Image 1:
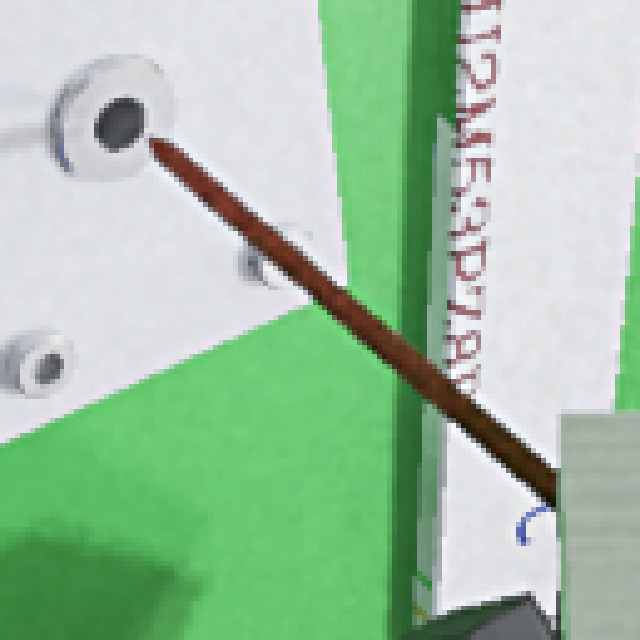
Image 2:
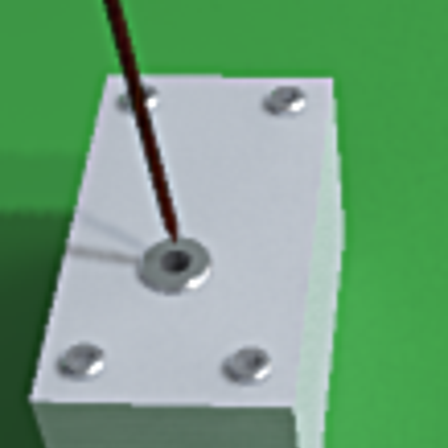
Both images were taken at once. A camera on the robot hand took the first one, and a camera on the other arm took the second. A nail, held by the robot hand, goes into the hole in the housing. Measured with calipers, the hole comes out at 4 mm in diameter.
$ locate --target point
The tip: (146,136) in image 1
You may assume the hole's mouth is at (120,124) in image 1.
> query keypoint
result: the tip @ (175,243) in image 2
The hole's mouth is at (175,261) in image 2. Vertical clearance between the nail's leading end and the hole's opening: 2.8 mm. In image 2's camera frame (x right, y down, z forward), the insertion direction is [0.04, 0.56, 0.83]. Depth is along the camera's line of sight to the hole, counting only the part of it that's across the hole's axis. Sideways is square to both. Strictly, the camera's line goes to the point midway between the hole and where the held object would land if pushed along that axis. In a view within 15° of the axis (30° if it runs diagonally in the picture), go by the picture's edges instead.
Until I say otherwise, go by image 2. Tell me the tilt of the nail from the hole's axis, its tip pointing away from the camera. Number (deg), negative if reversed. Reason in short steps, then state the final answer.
If it were straight, the nail would be seen about 46° from end-on
It's seen about 51° from end-on
Its tail end leans 51 - 46 = 5° away from the camera, so its tip points towards the camera
So: -5
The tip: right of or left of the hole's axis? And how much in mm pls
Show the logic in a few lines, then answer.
Tip at (175,243), hole at (175,261)
Gap along the axis ≈ 2.8 mm
Pushed straight in, it lands at (179,260)
Its miss has a component of 3.7 px right
Scale that way ≈ 8.22 px/mm
Offset = 3.7 / 8.22 = 0.5 mm
So: 0.5 mm right
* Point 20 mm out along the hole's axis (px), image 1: (283,257)
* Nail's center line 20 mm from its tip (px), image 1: (290,261)
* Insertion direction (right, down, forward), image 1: [-0.58, -0.49, 0.65]
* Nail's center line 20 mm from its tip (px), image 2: (139,105)
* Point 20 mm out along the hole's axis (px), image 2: (150,135)
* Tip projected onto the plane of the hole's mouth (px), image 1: (125,119)
